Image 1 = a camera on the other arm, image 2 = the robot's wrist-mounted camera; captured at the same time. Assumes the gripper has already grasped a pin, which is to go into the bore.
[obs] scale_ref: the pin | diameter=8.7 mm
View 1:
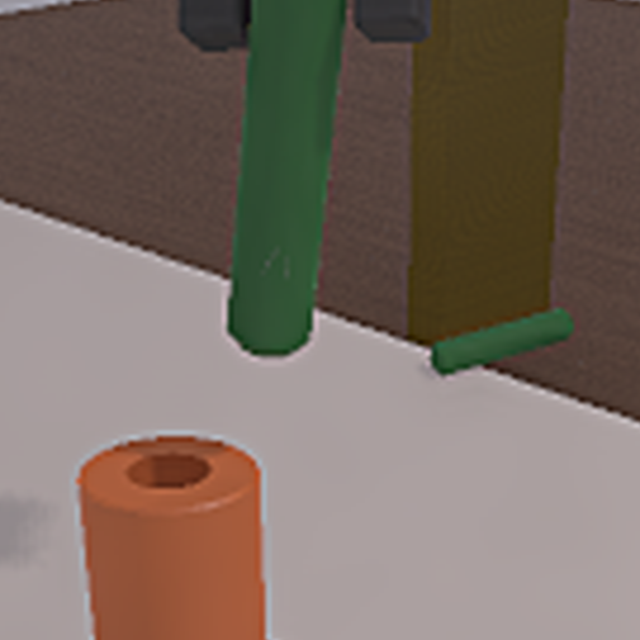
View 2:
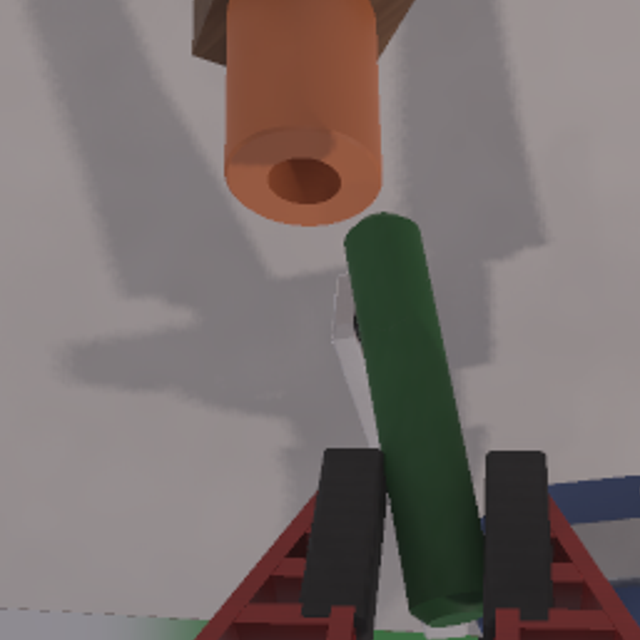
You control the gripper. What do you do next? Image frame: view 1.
Tilt the pin's rear end 7° left, pivoting on its tip. Move the pin 10.9 mm left and 3.4 mm closer to the camera. Then guide it straight in.
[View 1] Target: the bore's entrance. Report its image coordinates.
x=168, y=471
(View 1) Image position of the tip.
x=267, y=347
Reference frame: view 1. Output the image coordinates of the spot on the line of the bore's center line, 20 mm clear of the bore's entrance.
x=154, y=278
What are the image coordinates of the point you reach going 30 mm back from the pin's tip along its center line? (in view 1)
x=297, y=31
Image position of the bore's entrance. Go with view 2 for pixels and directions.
x=304, y=181
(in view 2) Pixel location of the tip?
x=380, y=227
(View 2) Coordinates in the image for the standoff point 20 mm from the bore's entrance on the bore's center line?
x=306, y=328
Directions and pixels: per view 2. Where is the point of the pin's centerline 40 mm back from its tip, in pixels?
x=445, y=567
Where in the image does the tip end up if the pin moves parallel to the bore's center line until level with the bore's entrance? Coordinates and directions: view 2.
x=376, y=142
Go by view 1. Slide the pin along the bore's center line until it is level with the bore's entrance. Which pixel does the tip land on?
x=271, y=453
